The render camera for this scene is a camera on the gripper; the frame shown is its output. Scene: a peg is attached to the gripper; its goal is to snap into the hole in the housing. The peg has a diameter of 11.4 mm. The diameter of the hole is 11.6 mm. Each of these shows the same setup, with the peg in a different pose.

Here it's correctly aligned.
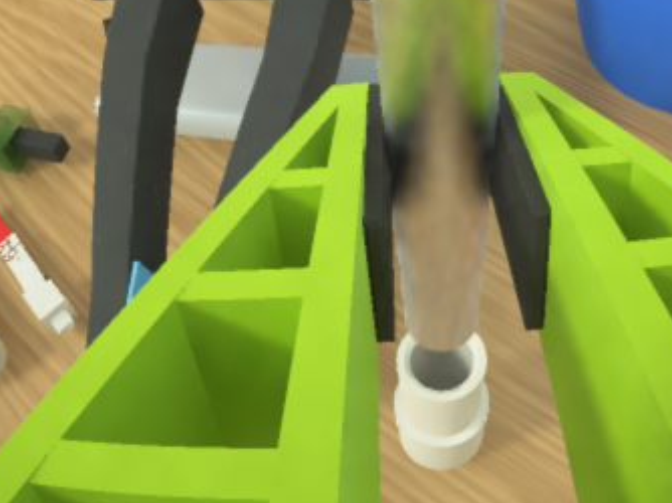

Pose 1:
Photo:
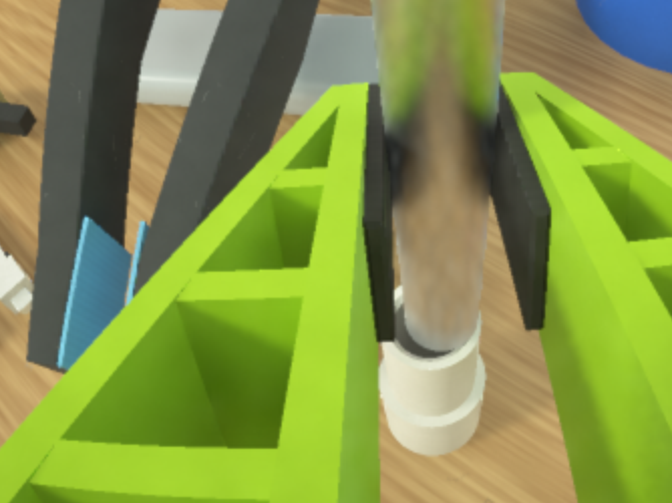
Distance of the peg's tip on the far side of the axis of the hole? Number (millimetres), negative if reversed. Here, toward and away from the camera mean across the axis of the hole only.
0.6
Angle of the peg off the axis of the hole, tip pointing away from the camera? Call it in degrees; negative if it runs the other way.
0

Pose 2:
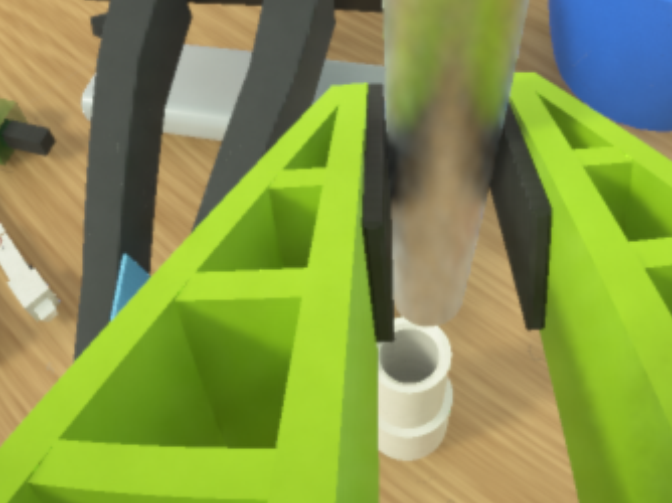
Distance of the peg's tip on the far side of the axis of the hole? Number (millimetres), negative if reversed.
0.4
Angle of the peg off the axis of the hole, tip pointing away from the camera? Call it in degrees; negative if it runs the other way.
7

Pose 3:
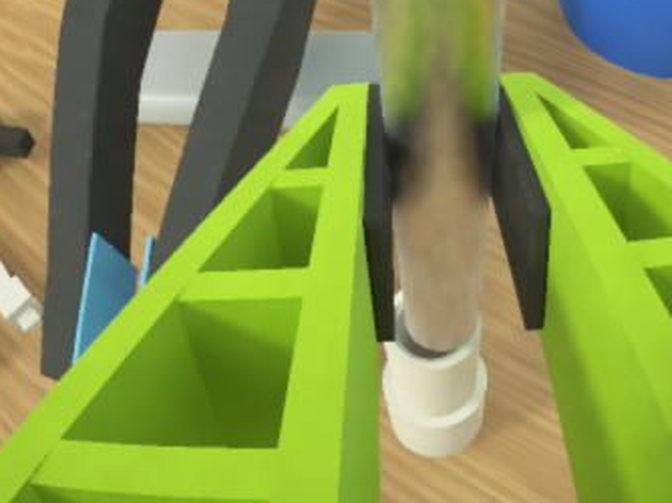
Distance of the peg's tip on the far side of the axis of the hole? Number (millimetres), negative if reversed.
-0.8
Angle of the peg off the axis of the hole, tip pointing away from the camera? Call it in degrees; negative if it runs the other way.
1
